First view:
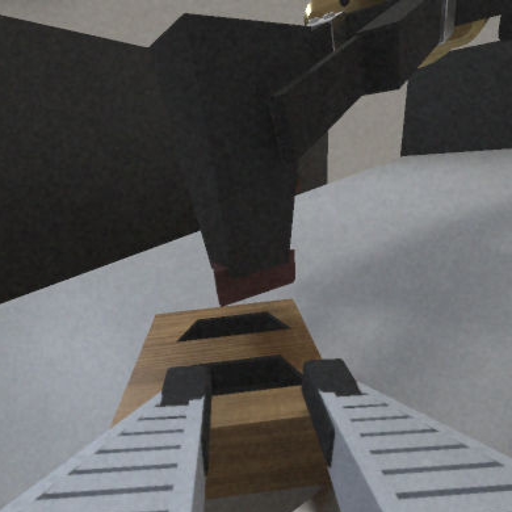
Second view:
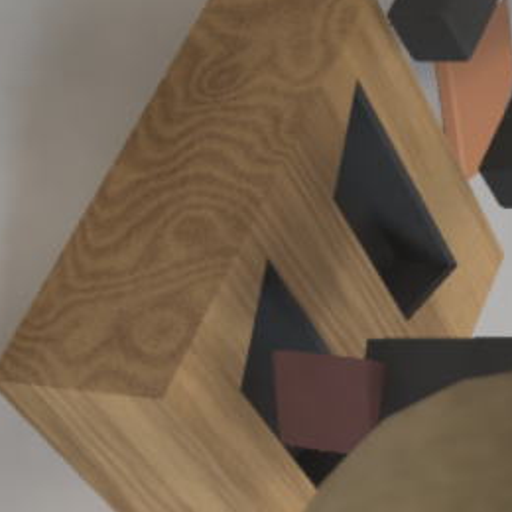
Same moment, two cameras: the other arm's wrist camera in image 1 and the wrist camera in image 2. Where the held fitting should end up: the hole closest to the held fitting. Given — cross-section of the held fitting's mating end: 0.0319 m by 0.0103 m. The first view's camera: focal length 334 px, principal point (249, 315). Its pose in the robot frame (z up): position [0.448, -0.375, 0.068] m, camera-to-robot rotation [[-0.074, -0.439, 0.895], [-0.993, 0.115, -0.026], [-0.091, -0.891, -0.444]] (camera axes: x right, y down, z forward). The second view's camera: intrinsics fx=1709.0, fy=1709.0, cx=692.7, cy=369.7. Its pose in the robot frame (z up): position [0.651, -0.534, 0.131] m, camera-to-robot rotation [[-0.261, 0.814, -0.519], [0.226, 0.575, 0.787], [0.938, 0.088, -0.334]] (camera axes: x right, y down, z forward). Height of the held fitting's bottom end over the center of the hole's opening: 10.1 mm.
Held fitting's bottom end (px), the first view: (252, 290)
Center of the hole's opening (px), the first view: (233, 324)
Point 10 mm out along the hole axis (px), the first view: (229, 299)
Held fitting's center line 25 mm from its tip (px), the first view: (245, 219)
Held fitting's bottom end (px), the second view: (336, 408)
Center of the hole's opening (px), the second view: (308, 400)
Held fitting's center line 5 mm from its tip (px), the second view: (372, 412)
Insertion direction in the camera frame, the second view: [-0.94, -0.09, 0.33]
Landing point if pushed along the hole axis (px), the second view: (264, 400)
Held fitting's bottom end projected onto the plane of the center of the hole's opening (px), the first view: (254, 315)
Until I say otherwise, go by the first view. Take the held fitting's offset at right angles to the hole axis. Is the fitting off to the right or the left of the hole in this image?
The right
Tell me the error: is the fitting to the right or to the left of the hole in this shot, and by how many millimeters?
To the right, 8.1 millimeters
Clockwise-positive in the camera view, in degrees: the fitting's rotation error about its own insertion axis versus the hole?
-28°
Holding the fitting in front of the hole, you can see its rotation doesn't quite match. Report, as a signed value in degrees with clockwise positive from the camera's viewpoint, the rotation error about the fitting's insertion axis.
-28 degrees
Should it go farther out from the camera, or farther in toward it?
Farther in toward the camera, 5.7 mm.
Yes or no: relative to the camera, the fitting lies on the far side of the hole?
Yes
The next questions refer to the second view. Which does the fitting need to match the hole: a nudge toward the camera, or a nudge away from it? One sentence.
It needs a nudge away from the camera.
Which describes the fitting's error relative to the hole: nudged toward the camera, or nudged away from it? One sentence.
It's nudged toward the camera.
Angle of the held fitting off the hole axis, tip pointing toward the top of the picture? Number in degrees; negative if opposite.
0
